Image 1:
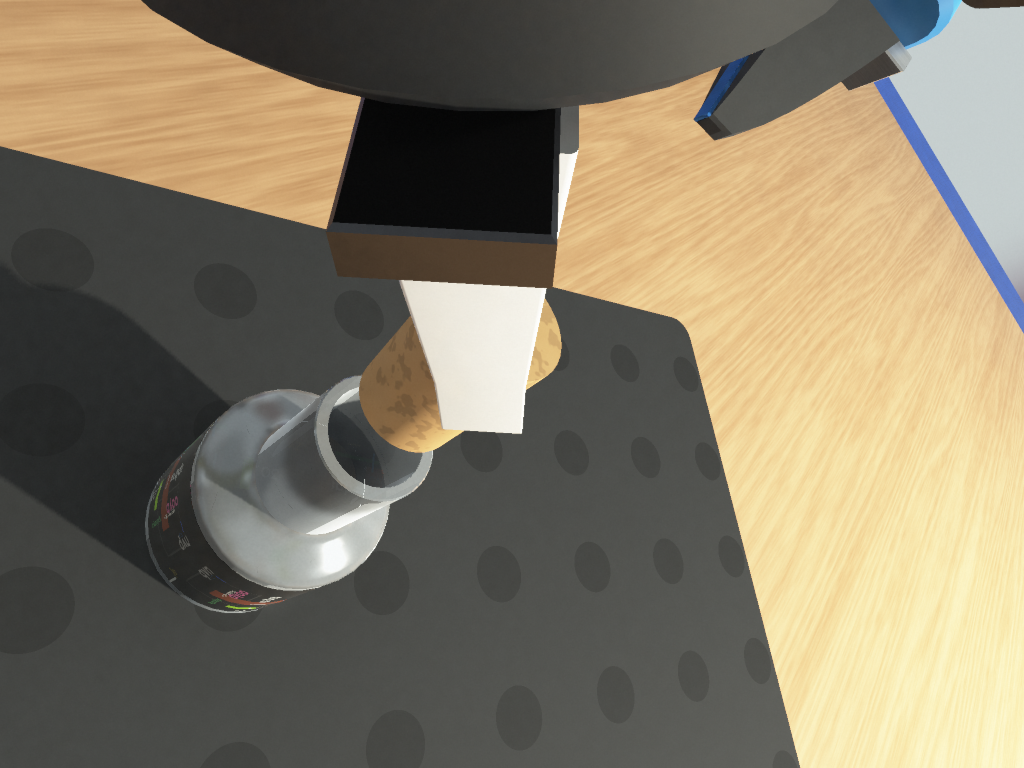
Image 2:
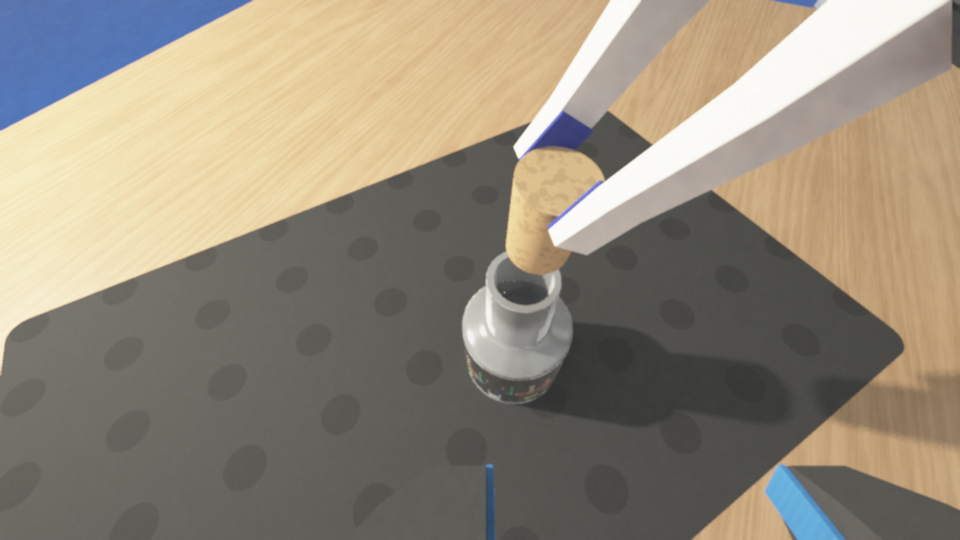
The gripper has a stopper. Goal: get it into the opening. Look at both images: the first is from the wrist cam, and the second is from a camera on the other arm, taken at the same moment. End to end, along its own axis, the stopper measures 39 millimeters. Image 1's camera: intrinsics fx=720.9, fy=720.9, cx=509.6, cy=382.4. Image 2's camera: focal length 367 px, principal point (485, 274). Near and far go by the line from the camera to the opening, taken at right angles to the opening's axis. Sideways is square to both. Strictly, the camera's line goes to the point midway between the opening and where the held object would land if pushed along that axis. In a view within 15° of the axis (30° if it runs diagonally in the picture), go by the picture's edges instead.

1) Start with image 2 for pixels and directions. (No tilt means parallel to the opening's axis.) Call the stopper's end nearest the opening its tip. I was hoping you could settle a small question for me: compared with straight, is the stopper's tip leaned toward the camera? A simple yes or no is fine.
No
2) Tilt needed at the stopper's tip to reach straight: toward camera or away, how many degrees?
Toward, 4°
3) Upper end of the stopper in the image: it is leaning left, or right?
right
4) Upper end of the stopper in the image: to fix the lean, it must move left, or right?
left
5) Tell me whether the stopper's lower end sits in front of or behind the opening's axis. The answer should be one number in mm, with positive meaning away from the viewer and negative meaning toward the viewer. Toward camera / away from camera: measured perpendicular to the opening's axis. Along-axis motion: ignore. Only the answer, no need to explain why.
+1.9
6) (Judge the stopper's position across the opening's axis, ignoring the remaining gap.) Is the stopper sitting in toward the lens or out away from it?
out
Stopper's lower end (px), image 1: (408, 402)
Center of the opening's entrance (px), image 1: (377, 435)
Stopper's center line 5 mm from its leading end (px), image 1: (419, 393)
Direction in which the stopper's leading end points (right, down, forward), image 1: [-0.58, 0.45, 0.68]
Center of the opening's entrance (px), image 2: (524, 278)
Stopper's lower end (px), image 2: (537, 246)
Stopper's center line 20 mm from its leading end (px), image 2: (547, 216)
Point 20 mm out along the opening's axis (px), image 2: (527, 252)
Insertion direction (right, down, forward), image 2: [0.01, 0.54, 0.84]
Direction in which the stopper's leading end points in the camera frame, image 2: [-0.05, 0.47, 0.88]
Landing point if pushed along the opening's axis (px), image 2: (532, 276)
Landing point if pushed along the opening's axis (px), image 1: (364, 431)
